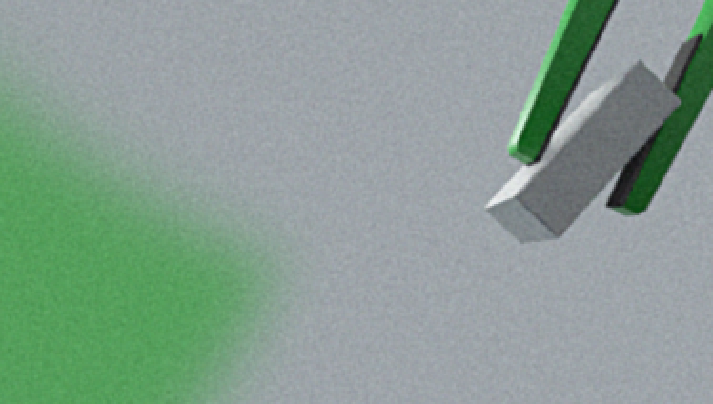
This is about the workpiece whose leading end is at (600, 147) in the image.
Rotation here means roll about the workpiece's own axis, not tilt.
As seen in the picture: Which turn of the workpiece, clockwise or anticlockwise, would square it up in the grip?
anticlockwise

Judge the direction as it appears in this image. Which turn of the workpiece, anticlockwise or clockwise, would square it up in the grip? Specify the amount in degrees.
17° anticlockwise

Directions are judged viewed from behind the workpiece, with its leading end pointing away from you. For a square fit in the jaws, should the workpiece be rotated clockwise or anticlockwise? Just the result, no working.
clockwise

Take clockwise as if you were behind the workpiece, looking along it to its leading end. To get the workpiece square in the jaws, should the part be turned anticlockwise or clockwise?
clockwise
